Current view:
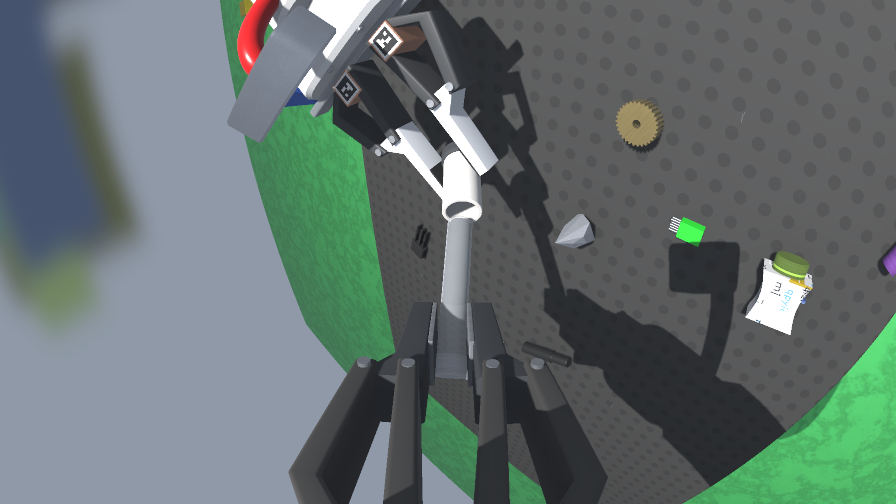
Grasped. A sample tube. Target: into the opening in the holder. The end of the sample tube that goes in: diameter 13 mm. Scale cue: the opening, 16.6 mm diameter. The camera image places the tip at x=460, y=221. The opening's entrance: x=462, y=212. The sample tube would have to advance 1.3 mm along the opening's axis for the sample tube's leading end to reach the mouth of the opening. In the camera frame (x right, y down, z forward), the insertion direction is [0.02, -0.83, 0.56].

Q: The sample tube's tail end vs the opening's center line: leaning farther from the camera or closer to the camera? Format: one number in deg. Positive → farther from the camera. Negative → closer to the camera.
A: 7.8

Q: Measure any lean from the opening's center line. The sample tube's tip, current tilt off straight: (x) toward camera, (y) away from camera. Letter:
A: x

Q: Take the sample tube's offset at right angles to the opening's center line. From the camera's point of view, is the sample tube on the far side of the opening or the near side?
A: The far side

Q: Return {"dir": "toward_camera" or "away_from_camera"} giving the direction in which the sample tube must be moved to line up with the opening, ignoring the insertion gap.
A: {"dir": "toward_camera"}

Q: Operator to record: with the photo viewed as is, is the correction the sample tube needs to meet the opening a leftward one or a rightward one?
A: Rightward

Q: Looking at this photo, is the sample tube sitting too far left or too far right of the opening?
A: It's sitting too far left.

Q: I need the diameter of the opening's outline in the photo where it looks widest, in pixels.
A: 32

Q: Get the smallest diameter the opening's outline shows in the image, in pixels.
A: 20

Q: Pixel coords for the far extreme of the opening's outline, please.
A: x=462, y=222

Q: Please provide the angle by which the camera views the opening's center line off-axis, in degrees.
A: 50.1

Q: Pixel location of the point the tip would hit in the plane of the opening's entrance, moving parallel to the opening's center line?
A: x=460, y=219

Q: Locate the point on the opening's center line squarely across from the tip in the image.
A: x=462, y=214
